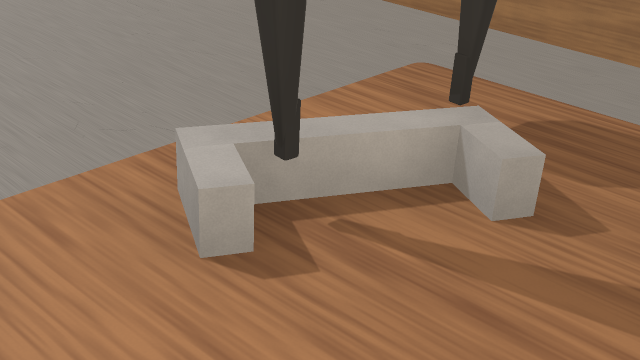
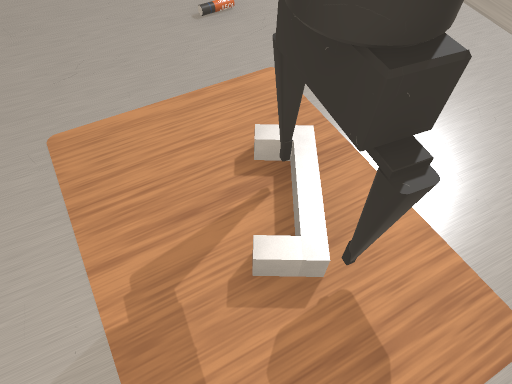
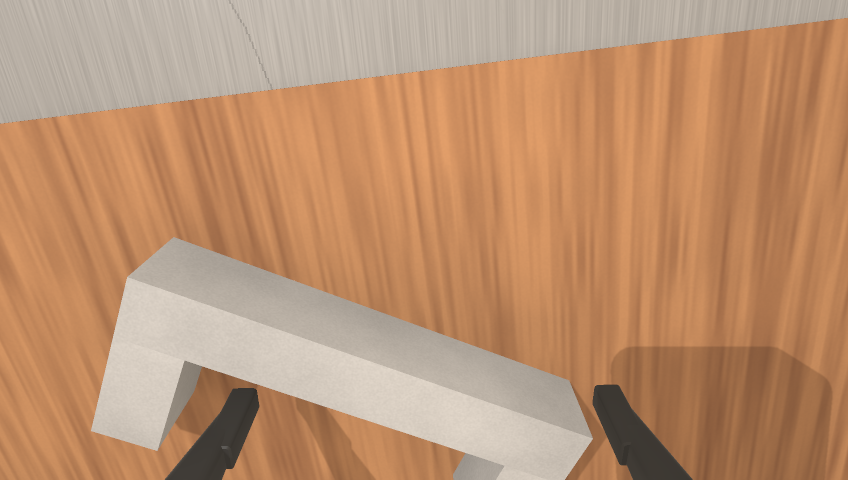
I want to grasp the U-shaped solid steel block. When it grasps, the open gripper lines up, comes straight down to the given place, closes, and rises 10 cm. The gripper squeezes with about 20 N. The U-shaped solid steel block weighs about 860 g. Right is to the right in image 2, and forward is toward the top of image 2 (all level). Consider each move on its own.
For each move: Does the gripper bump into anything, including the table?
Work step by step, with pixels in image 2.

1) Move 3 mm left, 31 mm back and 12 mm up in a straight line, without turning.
Path of the gripper's tip: (313, 204) to (316, 229)
Height above the table: 24 mm to 36 mm
Nothing is in the way.
Answer: No.

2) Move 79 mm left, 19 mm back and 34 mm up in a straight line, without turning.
Path of the gripper's tip: (313, 204) to (207, 196)
Height above the table: 24 mm to 59 mm
Nothing is in the way.
Answer: No.

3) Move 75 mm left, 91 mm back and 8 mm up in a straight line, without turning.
Path of the gripper's tip: (313, 204) to (207, 315)
Height above the table: 24 mm to 32 mm
Nothing is in the way.
Answer: No.
